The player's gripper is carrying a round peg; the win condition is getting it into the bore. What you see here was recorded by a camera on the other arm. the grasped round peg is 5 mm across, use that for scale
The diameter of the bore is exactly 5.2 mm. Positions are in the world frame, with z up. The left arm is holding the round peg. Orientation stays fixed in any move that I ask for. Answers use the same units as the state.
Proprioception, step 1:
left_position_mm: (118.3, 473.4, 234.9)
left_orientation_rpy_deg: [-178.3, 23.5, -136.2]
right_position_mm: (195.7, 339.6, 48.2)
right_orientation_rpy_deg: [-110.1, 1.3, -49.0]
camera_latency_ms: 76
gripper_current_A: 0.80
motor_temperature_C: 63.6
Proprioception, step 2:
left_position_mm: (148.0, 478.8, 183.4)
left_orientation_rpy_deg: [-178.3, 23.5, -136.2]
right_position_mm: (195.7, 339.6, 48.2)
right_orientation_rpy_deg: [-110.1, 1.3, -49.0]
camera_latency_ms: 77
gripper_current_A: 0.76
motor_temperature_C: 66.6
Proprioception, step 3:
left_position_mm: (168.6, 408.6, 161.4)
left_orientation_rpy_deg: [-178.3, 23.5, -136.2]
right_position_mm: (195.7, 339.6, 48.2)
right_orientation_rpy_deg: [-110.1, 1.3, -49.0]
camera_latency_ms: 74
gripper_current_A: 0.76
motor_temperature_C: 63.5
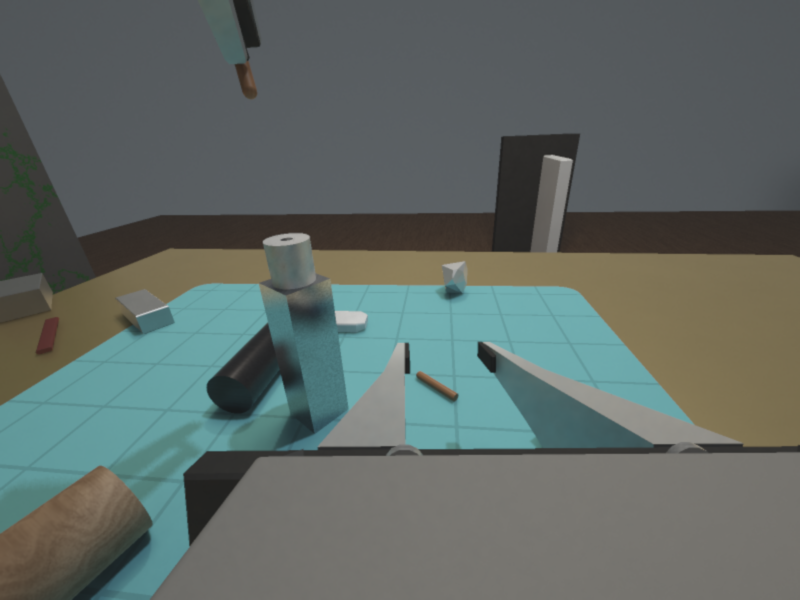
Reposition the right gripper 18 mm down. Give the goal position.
(195.7, 339.6, 30.2)
